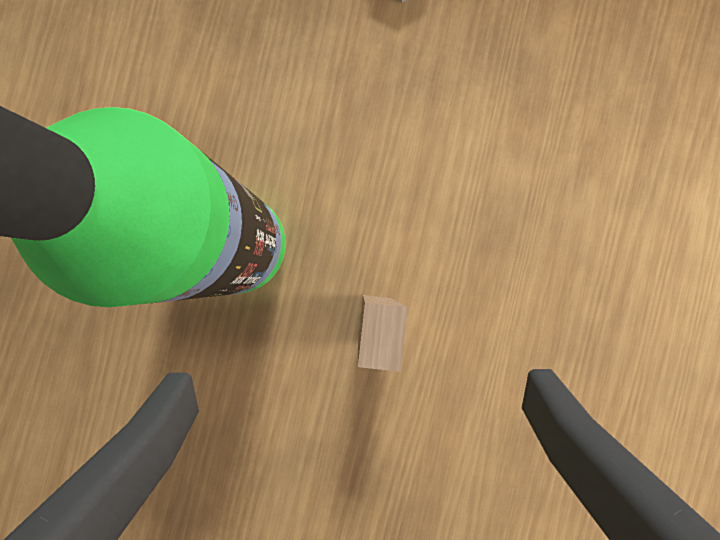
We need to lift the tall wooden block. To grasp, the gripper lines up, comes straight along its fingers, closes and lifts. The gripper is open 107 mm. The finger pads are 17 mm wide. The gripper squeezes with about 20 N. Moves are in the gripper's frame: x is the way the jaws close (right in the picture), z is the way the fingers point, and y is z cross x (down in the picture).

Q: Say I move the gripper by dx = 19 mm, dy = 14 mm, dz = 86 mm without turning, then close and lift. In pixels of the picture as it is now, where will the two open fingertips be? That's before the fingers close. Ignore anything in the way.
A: [293, 304] and [494, 302]

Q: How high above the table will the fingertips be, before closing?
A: 50 mm

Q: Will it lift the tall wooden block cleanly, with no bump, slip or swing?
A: Yes.
